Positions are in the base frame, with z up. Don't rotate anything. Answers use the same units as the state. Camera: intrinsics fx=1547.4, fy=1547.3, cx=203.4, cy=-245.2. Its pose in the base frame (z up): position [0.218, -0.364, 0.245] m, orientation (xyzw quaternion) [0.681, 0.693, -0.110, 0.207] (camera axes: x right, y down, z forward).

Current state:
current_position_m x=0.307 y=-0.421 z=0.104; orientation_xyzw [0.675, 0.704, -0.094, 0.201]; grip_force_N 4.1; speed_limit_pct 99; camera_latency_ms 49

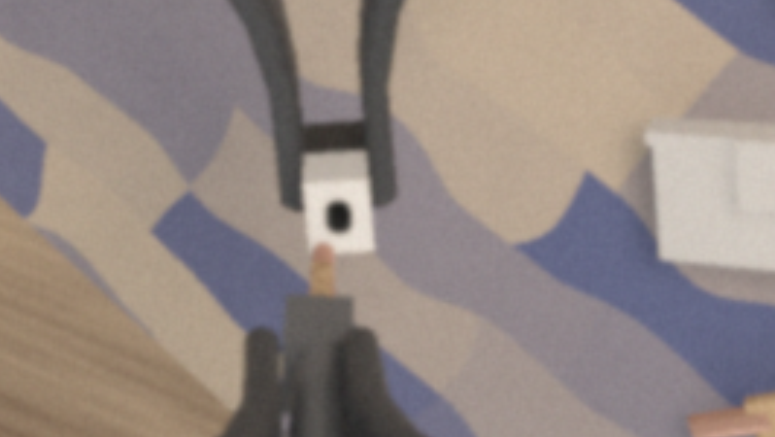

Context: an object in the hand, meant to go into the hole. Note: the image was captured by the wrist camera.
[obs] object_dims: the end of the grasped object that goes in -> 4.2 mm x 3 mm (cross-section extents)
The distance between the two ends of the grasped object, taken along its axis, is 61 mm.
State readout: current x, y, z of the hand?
x=0.307 y=-0.421 z=0.104
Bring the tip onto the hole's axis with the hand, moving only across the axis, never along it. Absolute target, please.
x=0.303 y=-0.419 z=0.103
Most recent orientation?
[0.675, 0.704, -0.094, 0.201]
